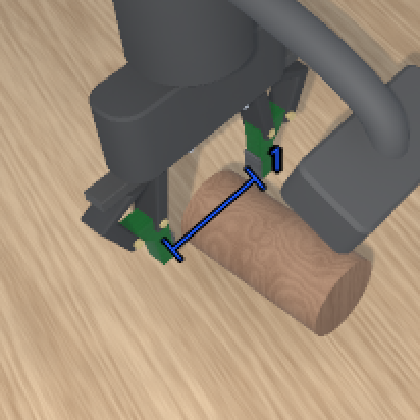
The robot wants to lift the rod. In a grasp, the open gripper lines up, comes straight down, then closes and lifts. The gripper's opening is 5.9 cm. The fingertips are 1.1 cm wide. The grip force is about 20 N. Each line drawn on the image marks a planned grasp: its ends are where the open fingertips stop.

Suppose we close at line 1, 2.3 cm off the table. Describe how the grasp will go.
It's held firmly, and lifts cleanly.
